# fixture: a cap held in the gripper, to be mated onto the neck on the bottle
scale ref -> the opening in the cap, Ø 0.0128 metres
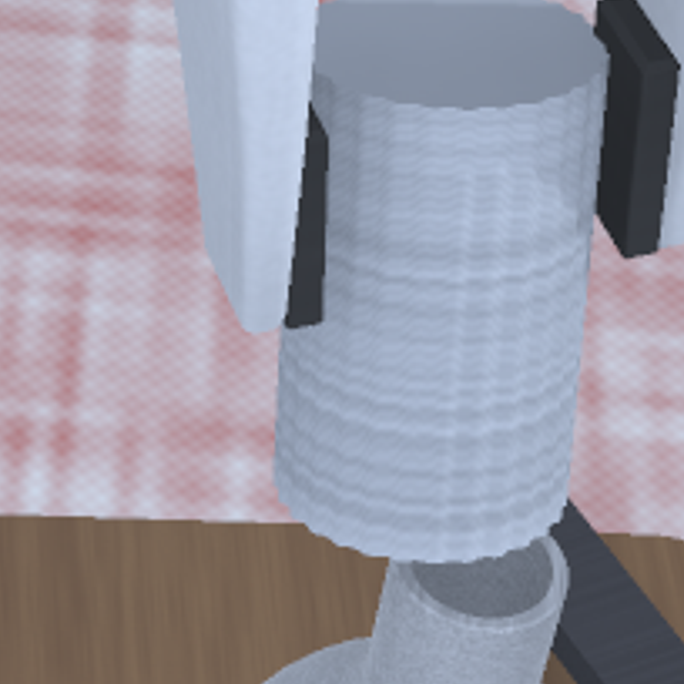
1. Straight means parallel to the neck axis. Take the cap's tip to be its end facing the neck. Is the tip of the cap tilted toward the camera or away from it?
toward

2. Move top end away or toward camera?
toward

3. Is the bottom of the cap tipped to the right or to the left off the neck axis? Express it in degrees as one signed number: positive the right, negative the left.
8

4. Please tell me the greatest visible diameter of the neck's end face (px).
180 px

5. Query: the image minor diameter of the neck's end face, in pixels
128 px

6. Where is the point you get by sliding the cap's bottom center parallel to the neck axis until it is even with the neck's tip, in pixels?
[407, 533]

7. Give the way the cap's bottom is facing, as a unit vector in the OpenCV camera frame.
[0.04, 0.88, 0.47]

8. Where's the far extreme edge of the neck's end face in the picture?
[495, 501]

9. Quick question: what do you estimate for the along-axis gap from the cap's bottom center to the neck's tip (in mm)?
4.7 mm

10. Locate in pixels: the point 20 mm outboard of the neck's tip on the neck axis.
[537, 343]

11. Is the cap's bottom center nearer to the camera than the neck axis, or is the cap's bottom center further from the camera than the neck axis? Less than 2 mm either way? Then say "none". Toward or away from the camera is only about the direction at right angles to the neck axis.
none

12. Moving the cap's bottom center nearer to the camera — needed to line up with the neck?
yes

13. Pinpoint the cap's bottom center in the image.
[418, 484]

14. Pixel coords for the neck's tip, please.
[480, 562]

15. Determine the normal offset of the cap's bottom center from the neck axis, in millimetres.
4.9 mm
